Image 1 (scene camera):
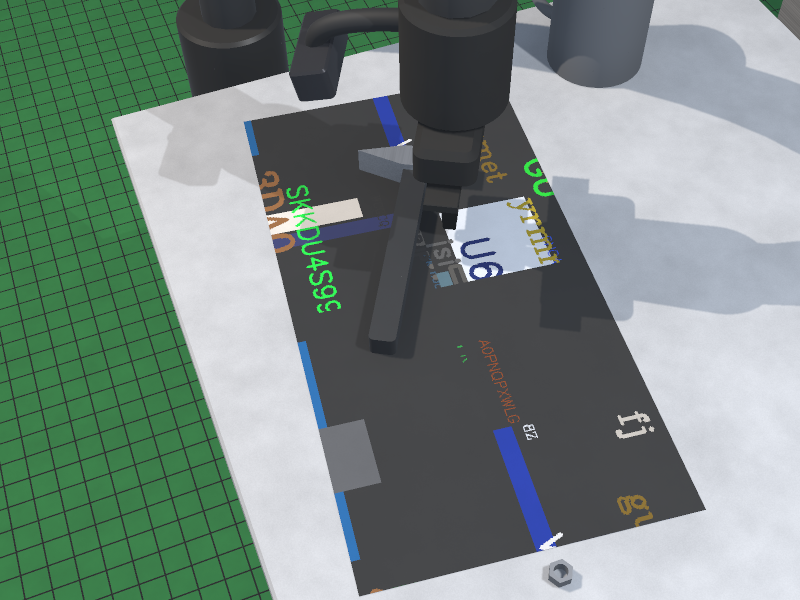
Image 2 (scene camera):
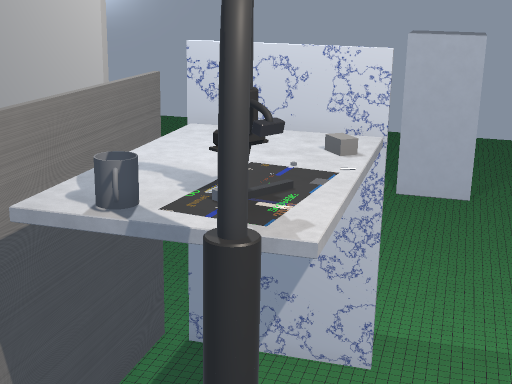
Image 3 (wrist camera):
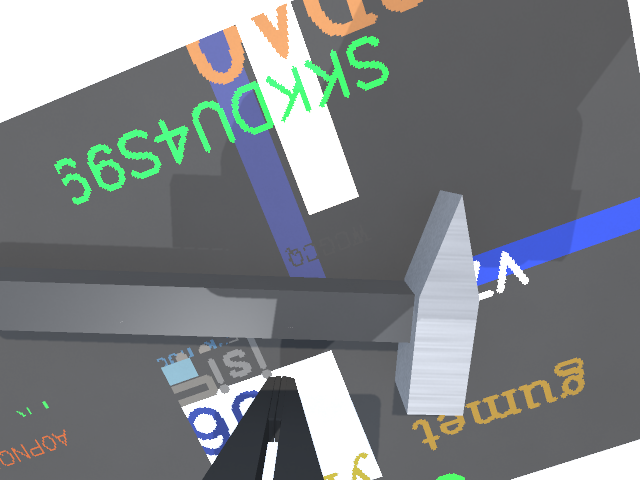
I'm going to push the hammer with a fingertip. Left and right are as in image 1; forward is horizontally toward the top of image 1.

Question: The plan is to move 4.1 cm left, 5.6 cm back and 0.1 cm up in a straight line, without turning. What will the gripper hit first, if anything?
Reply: The hammer
